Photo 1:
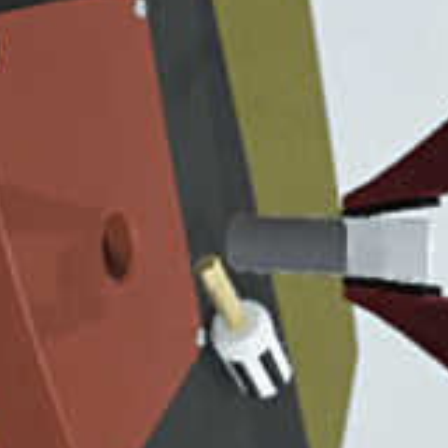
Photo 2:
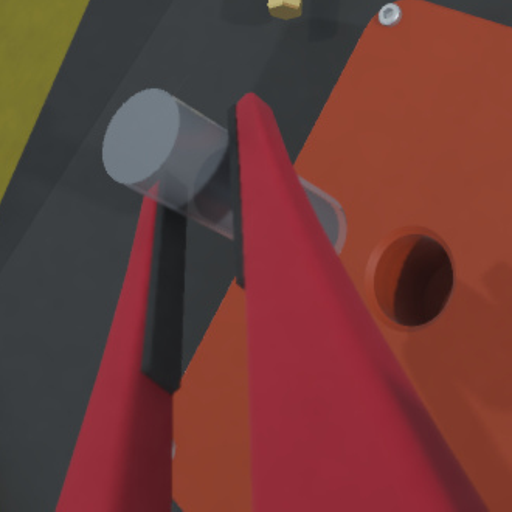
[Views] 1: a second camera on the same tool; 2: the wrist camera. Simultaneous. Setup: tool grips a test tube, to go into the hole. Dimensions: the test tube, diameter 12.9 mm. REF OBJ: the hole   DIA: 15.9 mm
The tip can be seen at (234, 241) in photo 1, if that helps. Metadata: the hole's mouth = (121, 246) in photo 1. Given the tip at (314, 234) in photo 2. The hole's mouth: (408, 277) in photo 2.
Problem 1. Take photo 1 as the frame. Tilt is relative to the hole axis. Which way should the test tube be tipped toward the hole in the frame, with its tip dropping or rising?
dropping

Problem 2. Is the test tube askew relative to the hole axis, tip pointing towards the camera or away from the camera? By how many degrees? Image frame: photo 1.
away, 1°

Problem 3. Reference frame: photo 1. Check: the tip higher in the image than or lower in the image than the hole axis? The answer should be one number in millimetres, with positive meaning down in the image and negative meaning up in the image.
-0.6

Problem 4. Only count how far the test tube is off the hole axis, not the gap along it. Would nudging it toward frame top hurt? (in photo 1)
Yes
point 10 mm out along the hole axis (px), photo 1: (160, 245)
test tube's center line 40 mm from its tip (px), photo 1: (418, 249)
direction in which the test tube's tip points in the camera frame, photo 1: [-0.96, -0.04, 0.28]
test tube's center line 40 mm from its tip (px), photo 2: (152, 142)
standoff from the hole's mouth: 27.8 mm
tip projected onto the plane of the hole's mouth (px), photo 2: (405, 278)
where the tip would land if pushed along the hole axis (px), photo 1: (122, 243)
